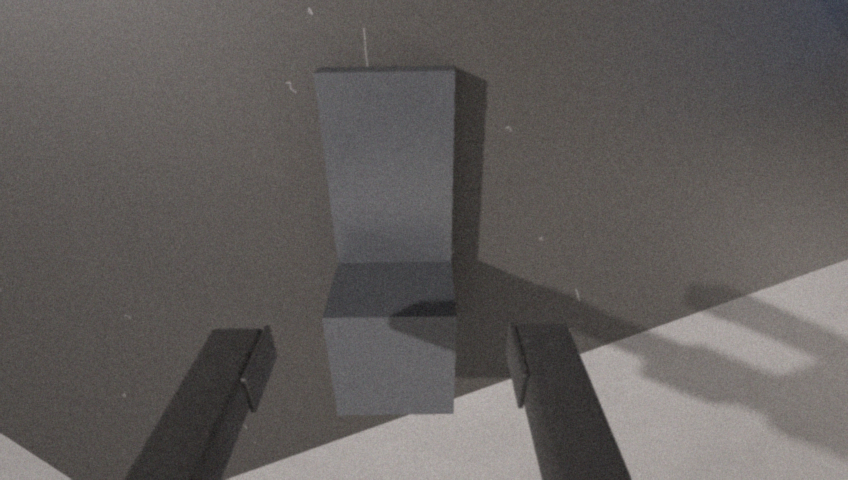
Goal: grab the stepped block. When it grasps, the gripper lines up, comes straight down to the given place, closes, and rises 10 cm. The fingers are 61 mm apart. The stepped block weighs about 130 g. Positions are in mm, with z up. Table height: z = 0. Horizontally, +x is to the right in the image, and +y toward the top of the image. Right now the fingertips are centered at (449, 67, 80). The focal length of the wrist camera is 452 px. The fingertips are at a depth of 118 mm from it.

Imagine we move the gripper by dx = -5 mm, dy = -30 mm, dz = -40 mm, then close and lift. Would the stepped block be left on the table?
No

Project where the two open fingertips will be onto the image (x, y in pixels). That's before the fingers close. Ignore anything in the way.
(303, 326) and (467, 323)

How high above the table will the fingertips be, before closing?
40 mm
